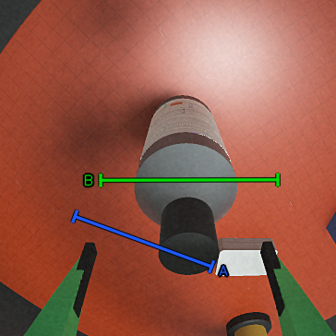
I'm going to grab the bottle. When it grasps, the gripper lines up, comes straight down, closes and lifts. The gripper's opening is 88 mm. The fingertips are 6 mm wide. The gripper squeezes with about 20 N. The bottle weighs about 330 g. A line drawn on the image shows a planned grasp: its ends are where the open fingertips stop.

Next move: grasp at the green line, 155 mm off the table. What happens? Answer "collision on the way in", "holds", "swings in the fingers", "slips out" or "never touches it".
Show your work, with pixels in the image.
Open fingertips: [100, 180] and [277, 179]
Way in: clear.
Between the pads: nothing. They close 8 mm to the side of it.
Answer: never touches it
